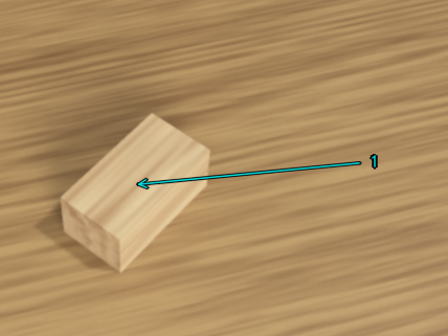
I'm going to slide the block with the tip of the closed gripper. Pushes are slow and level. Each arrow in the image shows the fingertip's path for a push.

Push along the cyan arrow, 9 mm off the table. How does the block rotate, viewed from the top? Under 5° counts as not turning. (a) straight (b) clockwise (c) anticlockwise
c
